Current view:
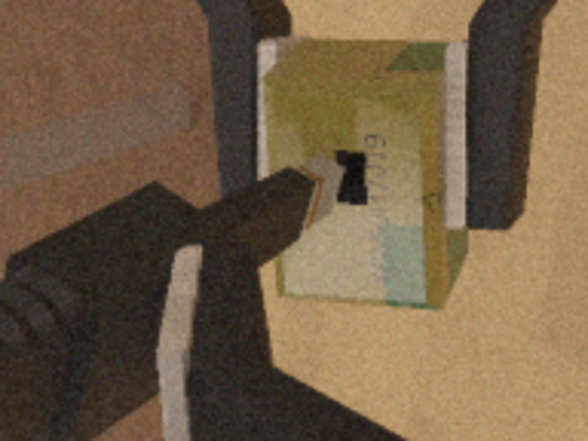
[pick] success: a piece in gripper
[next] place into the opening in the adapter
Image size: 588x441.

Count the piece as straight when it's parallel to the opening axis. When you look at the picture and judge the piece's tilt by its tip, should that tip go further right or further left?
The tip should go further left.
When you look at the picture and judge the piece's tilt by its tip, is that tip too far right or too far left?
The tip is too far right.
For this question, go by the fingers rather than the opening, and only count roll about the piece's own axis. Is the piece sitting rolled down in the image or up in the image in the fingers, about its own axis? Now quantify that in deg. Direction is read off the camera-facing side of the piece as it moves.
Down, 20°
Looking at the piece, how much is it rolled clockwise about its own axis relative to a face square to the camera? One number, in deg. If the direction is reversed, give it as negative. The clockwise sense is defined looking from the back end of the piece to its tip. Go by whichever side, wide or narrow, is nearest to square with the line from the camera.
-35
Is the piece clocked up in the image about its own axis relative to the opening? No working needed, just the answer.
No
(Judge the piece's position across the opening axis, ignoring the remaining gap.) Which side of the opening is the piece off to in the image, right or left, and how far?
Left, 2.2 mm
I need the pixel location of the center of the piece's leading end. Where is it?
[327, 183]
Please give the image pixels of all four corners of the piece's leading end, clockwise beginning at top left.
[322, 153], [346, 167], [332, 212], [308, 198]
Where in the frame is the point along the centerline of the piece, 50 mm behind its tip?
[9, 374]
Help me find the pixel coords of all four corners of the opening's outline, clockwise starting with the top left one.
[334, 150], [365, 151], [367, 205], [337, 203]
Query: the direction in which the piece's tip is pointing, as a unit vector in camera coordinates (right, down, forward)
[0.57, -0.26, 0.78]
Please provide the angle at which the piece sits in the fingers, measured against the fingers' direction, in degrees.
35°
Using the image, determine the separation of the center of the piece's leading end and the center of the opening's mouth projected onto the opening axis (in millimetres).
2.3 mm
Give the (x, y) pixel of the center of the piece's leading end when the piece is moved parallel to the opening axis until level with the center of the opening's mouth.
[332, 176]
